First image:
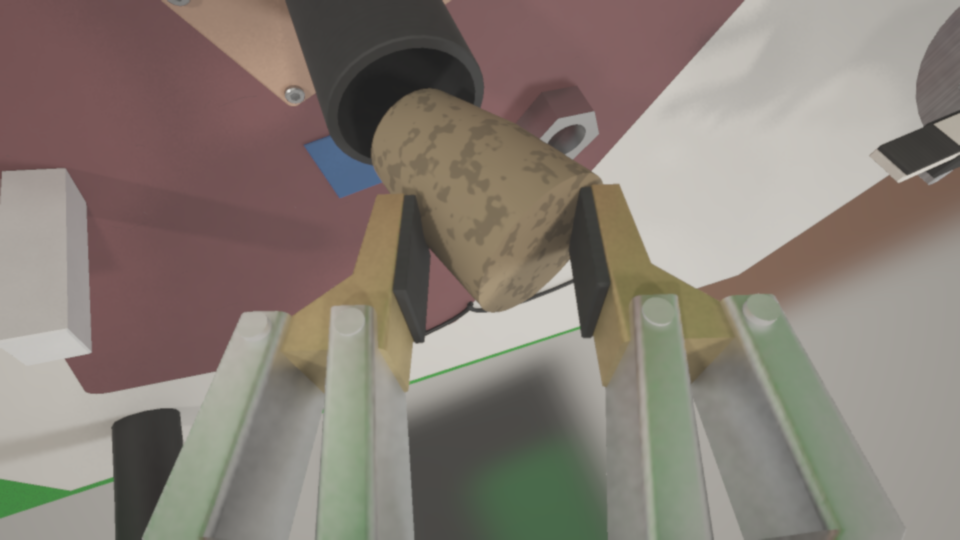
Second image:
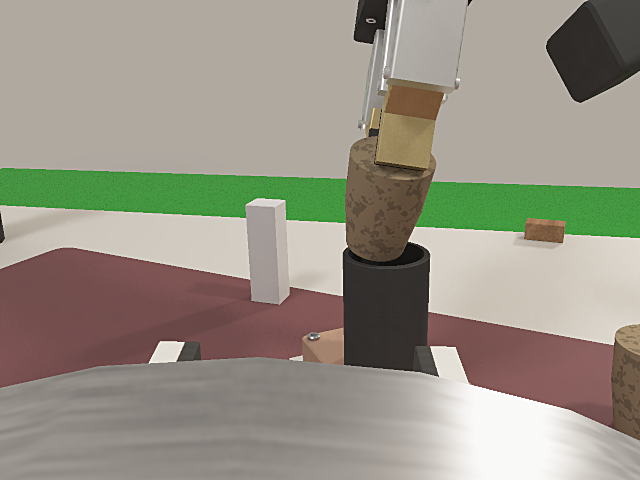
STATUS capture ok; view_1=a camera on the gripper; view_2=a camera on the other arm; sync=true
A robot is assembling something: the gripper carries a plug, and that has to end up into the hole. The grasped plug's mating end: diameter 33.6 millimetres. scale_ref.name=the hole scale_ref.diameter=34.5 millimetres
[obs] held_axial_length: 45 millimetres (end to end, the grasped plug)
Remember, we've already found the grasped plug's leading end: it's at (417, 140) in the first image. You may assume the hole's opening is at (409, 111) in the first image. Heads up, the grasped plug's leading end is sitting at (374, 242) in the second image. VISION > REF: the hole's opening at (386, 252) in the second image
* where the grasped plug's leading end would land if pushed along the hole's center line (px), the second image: (374, 252)

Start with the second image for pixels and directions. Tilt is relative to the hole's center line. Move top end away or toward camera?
away

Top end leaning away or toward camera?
toward
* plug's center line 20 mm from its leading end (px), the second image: (382, 206)
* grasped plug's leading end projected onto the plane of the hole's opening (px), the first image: (411, 126)
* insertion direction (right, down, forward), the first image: [-0.37, -0.84, 0.39]

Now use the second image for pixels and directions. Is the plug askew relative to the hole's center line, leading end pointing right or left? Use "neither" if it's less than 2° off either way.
left

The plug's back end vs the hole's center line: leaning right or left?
right
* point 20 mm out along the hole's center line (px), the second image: (386, 210)
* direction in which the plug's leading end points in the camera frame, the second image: [-0.11, 0.79, 0.60]
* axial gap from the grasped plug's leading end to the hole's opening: 0.0048 m
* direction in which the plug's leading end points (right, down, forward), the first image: [-0.65, -0.63, 0.43]
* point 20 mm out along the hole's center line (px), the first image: (436, 174)
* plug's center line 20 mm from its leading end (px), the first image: (468, 183)
